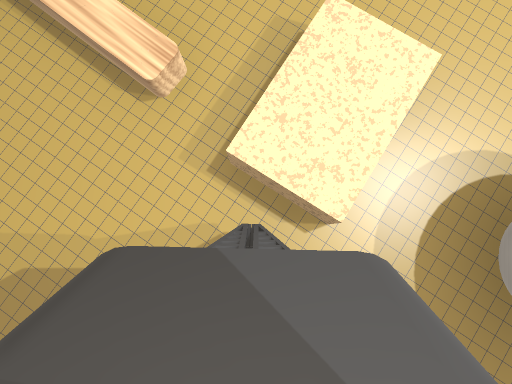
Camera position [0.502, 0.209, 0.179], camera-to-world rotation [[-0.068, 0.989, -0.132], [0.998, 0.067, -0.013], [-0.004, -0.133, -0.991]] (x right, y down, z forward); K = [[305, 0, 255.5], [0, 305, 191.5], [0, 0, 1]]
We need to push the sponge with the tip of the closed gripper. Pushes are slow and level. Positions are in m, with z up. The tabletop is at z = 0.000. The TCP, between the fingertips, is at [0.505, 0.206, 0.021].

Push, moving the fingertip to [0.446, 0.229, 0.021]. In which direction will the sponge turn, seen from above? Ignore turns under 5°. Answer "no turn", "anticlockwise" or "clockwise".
clockwise
